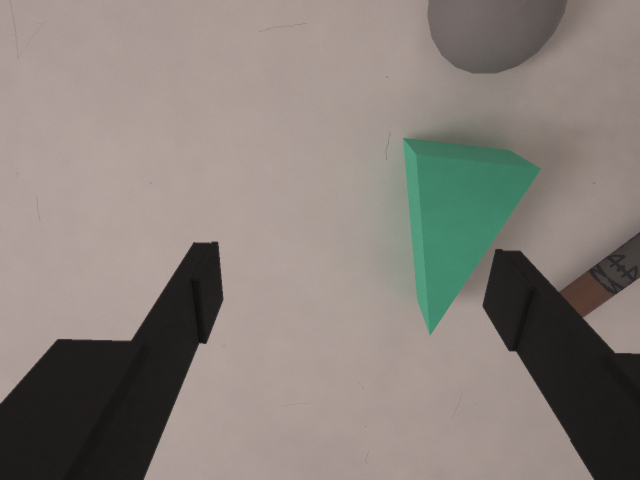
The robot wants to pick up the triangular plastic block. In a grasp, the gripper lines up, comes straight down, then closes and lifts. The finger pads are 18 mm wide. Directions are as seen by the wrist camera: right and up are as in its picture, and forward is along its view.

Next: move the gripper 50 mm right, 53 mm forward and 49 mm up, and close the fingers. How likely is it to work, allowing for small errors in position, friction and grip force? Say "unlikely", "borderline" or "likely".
borderline

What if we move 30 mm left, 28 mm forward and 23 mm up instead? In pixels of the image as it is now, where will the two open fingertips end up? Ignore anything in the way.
(151, 195) and (364, 201)

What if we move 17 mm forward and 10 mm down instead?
(234, 300) and (465, 306)

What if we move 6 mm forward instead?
(226, 269) and (479, 276)

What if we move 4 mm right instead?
(238, 271) and (504, 278)

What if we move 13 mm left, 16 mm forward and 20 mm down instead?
(190, 332) and (423, 338)

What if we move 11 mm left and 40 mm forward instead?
(215, 263) and (412, 268)

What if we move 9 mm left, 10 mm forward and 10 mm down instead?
(199, 301) and (443, 308)
